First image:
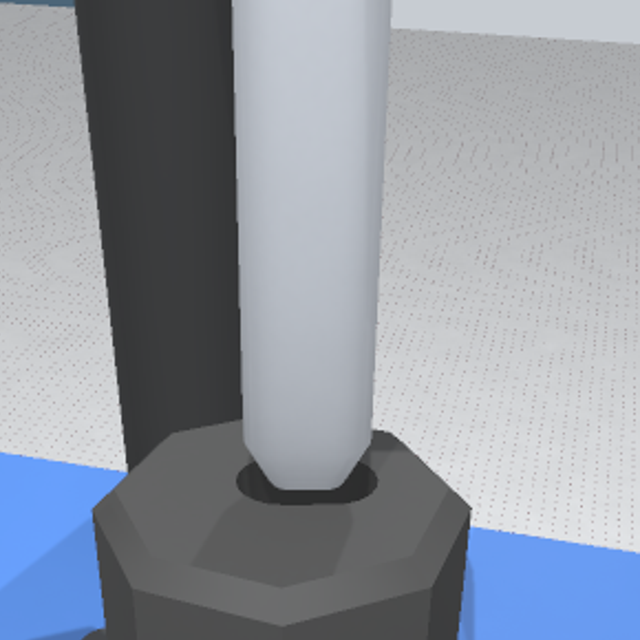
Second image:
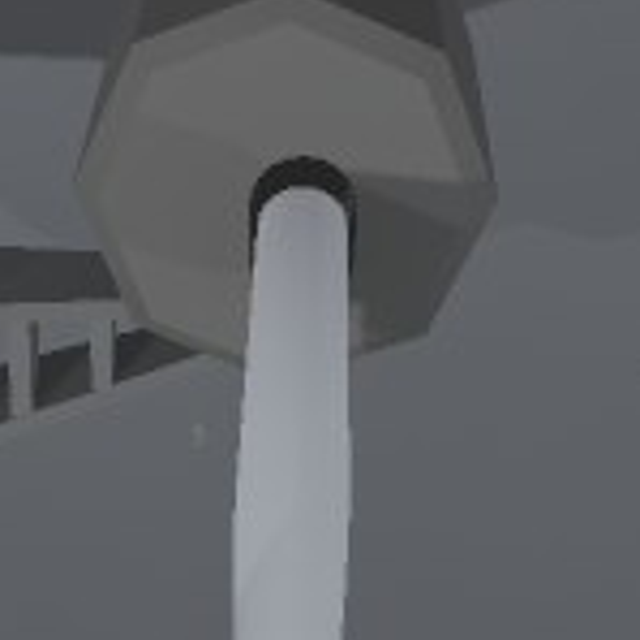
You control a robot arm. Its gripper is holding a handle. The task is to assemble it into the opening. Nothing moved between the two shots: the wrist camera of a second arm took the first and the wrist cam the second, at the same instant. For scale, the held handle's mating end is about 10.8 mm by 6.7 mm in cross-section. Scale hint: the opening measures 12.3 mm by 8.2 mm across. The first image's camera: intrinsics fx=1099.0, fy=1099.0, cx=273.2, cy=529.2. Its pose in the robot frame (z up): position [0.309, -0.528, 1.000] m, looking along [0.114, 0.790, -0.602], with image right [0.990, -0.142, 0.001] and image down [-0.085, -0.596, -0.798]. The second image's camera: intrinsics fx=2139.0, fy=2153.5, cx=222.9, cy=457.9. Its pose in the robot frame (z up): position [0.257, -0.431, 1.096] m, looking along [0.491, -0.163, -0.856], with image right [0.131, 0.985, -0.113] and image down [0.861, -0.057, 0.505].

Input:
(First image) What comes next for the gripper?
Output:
It's lined up and straight, so push it straight in.
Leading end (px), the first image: (306, 478)
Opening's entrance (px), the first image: (306, 479)
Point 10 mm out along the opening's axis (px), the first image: (308, 373)
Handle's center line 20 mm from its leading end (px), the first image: (309, 252)
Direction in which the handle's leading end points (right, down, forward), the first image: [0.01, 0.84, 0.55]
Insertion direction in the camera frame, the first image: [0.01, 0.84, 0.55]
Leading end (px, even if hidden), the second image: (302, 232)
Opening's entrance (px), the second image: (302, 231)
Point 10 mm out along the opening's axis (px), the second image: (300, 288)
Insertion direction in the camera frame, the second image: [0.05, -0.50, 0.86]
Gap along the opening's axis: 0.2 mm
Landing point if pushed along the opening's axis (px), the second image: (302, 231)
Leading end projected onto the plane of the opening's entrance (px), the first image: (306, 479)
